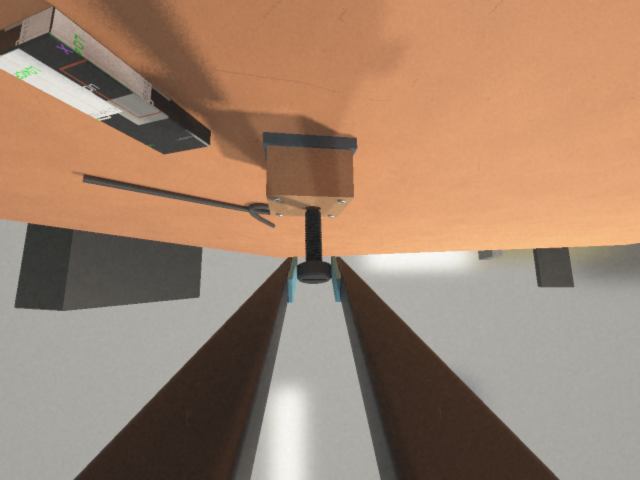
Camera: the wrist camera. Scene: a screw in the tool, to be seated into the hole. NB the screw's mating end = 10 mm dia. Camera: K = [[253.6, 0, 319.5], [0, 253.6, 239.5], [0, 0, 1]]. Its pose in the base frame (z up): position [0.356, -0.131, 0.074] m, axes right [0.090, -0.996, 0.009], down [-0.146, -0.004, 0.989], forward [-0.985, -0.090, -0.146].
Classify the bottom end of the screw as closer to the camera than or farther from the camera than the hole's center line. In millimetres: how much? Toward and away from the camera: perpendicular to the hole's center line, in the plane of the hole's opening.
Hard to tell from this view: somewhere between 1.0 mm closer and 9.0 mm farther. A closer look or another angle would help.

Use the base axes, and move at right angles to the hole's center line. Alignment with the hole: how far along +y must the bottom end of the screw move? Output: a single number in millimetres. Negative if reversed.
0.5

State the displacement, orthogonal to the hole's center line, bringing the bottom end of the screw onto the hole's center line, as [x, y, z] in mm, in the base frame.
[0.8, 0.5, 0.0]

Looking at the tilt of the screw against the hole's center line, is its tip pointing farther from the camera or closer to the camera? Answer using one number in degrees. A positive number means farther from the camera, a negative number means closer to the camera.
17

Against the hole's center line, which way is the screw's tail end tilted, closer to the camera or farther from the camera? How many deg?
17 degrees closer

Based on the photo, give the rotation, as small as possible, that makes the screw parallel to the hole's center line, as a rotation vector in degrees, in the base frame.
[0, -17, 0]

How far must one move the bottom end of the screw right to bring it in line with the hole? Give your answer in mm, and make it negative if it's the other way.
-0.5

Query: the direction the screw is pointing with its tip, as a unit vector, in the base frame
[-0.29, 0.00, -0.96]
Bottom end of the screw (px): [312, 212]
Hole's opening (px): [312, 208]
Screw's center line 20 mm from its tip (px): [313, 242]
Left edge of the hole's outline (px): [303, 208]
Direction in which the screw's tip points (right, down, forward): [-0.03, -0.90, 0.43]
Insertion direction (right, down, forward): [-0.01, -0.99, 0.15]
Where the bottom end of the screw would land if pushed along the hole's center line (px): [312, 208]
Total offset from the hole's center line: 0.9 mm
